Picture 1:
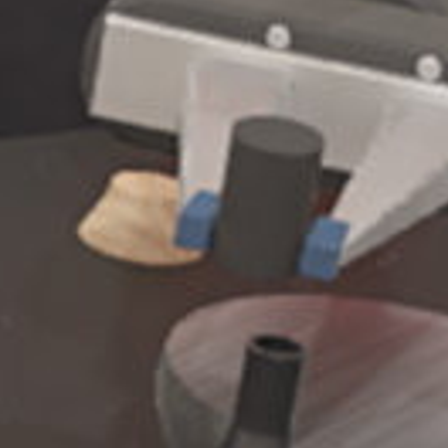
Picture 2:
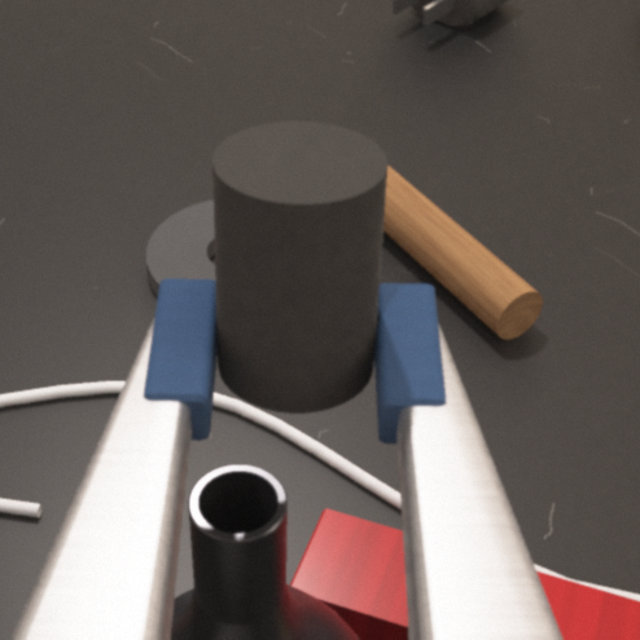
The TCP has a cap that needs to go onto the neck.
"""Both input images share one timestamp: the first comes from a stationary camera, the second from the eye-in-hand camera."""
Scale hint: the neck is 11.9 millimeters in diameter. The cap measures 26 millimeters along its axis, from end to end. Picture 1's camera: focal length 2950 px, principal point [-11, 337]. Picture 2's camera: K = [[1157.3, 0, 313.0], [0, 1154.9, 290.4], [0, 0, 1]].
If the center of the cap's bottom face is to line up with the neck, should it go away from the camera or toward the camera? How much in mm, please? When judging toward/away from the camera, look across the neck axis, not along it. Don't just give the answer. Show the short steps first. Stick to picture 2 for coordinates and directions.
Picture 2: bottom at [295, 364], neck at [238, 501]
Picture 1: bottom at [255, 260], neck at [277, 345]
Let g be the gap along the axis, d the offset away from picture 2's camera, and s the offset to the right in picture 2
s ≈ 6.7 mm
In picture 2 it looks 15.0 mm out along the axis: 0.64 g + 0.77 d - 0.03 s = 15.0
In picture 1 it looks 14.9 mm out along the axis: 0.93 g - 0.36 d + 0.02 s = 14.9
Solving: g = 17.8 mm, d = 5.0 mm
Answer: Toward, 5.0 mm

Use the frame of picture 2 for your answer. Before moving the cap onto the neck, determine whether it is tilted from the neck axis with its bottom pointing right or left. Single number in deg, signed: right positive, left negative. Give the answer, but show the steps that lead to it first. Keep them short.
Bottom at [295, 364]
20 mm back along its center line: [299, 213]
If it were straight, that would be at [298, 223]
The difference has a component of 0.8 px right
At about 9.7 px/mm, that's 0.8 / 9.7 = 0.1 mm
Its top leans asin(0.1 / 20) = 0° that way
Answer: 0

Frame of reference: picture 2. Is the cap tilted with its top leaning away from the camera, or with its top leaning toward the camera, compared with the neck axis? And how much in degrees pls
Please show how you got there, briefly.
Bottom at [295, 364]
20 mm back along its center line: [299, 213]
If it were straight, that would be at [298, 223]
The difference has a component of 11.0 px away from the camera
At about 5.77 px/mm, that's 11.0 / 5.77 = 1.9 mm
Its top leans asin(1.9 / 20) = 5° that way, so its bottom points toward the camera
Answer: Away, 5°
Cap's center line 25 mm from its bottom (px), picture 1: [277, 140]
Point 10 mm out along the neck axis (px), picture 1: [286, 297]
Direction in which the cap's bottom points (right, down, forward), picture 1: [-0.12, 0.88, 0.46]
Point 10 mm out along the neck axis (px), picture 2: [236, 444]
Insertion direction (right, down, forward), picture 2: [-0.03, 0.77, 0.64]
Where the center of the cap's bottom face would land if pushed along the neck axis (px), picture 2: [293, 468]
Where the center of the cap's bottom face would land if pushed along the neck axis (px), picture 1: [239, 346]
